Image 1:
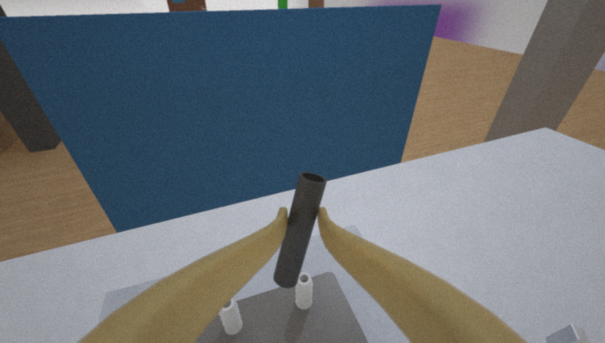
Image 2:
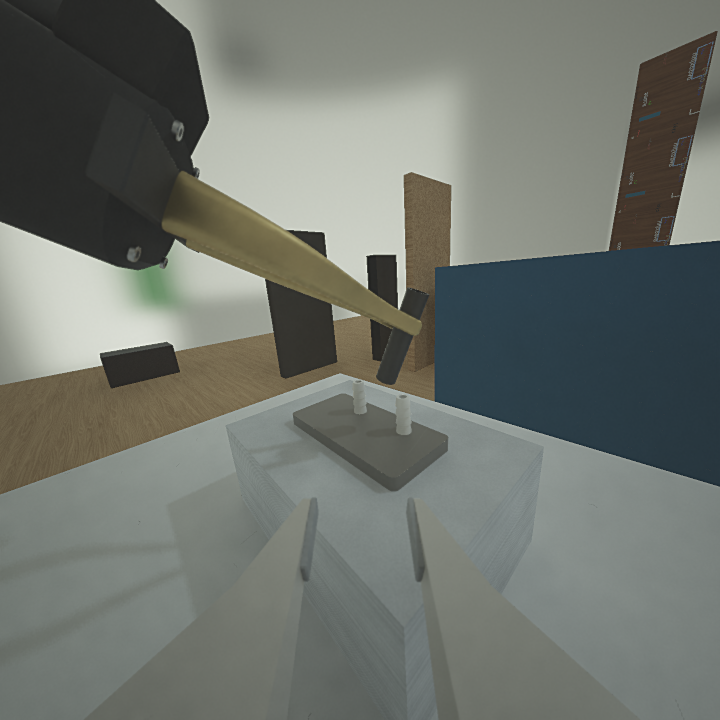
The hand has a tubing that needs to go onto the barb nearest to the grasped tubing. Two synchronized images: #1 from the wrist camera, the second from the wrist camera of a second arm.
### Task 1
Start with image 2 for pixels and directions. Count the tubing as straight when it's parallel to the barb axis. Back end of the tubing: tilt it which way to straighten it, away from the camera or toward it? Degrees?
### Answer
Away from the camera, 5°
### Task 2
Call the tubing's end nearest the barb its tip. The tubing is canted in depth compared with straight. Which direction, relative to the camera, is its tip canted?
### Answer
Away from the camera
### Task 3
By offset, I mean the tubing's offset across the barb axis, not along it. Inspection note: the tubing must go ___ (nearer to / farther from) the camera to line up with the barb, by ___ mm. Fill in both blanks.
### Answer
Nearer to, 5 mm
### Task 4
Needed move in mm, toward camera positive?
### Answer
5 mm
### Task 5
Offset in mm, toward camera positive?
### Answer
-5 mm
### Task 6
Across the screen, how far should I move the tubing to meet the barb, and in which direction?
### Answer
9 mm to the right
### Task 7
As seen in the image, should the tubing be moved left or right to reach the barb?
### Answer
Right
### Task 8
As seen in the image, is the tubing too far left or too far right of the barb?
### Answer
Too far left
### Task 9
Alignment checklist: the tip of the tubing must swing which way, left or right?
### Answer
right
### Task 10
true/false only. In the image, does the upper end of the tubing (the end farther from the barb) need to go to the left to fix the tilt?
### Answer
true
